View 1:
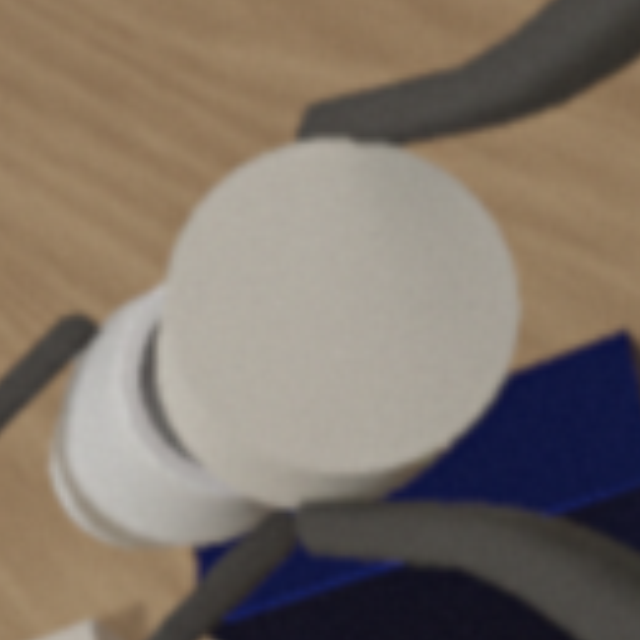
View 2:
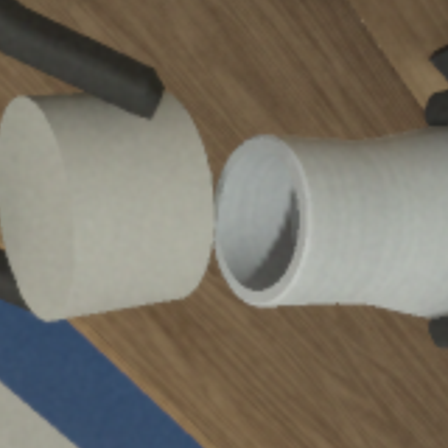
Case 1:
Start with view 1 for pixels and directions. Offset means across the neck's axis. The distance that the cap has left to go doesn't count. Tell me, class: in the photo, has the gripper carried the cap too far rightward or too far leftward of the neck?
It has carried it too far rightward.
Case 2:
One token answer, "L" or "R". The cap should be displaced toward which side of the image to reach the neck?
L
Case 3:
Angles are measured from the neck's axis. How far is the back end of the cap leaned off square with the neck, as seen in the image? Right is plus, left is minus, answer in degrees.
-2°
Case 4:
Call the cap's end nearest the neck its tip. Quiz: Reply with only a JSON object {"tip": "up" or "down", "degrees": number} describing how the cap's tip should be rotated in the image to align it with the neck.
{"tip": "up", "degrees": 7}
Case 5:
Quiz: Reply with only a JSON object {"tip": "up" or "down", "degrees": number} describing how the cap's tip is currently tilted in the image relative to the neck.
{"tip": "down", "degrees": 7}
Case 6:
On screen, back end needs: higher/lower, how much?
Lower, 7°
